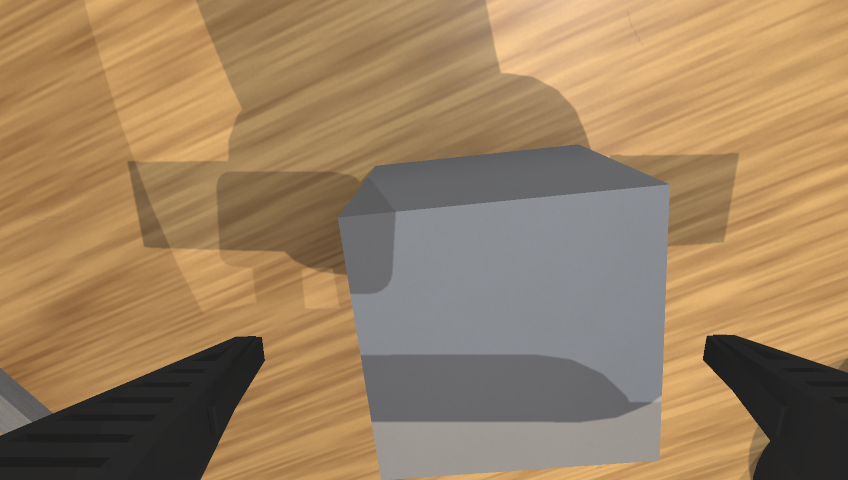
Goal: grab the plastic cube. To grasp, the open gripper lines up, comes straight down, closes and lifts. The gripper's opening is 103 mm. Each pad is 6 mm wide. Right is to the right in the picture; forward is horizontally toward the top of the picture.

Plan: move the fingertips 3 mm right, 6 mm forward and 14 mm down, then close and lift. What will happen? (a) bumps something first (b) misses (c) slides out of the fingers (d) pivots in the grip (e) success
e
